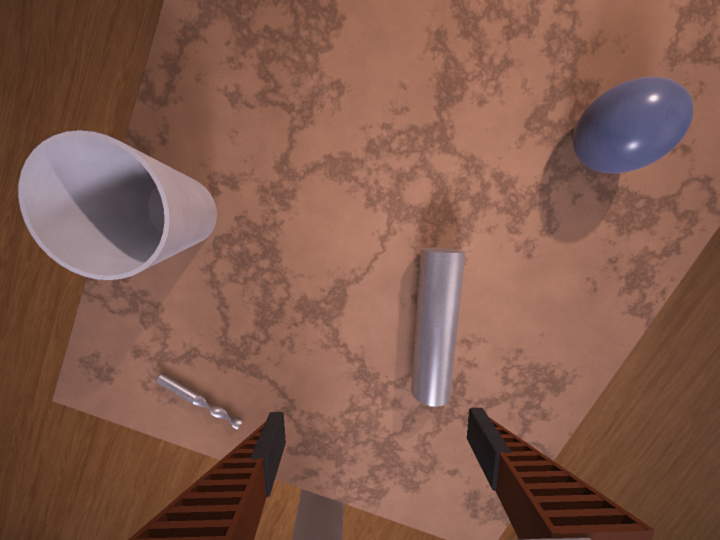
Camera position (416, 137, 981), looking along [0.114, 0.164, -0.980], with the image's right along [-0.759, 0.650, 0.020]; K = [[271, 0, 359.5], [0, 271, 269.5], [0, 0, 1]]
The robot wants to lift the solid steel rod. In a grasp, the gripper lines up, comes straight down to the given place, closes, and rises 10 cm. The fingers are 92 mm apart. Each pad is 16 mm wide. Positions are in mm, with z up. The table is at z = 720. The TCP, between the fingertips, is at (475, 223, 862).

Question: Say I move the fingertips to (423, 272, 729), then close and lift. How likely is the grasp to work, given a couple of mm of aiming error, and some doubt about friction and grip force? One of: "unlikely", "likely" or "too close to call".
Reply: likely

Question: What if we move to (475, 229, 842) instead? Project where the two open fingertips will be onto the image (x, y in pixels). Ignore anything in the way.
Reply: (302, 407) and (459, 404)

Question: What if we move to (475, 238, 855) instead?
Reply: (308, 435) and (478, 431)

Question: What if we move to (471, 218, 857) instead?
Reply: (286, 409) and (463, 405)

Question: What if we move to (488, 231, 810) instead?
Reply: (298, 388) and (429, 385)

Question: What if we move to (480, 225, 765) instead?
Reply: (311, 345) and (418, 343)

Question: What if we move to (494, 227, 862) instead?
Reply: (264, 454) and (443, 449)

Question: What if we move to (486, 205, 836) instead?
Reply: (261, 385) and (416, 382)
